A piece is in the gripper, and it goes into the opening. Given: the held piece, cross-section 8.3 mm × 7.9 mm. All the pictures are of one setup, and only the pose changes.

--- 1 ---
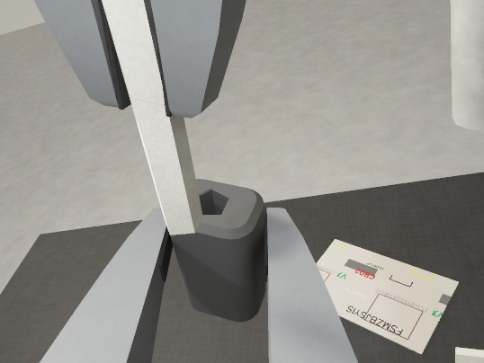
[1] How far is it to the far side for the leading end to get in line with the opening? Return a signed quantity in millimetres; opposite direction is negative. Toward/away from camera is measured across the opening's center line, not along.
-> 16.2
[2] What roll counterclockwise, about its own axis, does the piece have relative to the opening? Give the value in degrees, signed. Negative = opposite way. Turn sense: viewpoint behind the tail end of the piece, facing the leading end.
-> 5
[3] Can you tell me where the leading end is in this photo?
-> x=183, y=221

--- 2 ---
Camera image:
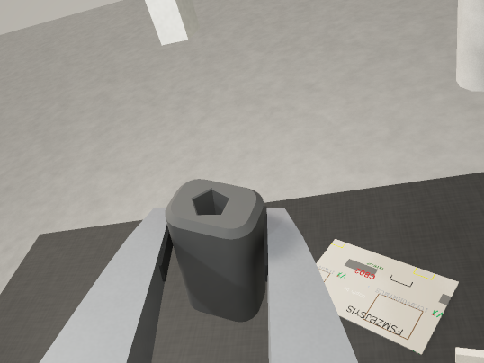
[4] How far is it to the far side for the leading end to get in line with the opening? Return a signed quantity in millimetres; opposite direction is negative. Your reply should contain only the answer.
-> -1.3
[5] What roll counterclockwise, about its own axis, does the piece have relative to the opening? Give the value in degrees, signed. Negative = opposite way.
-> -2
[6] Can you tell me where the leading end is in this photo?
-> x=178, y=35

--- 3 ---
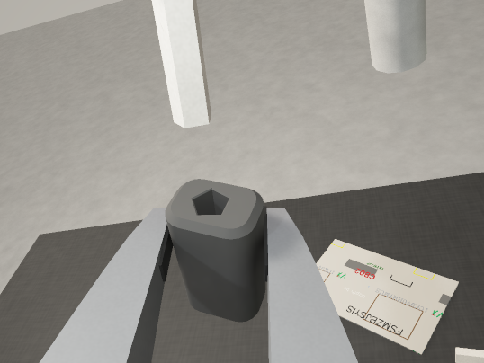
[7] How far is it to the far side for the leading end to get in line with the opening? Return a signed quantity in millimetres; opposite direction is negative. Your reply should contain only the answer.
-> 1.5
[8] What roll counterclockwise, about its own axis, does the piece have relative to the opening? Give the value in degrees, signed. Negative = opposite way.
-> 18
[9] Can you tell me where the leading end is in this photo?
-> x=193, y=120
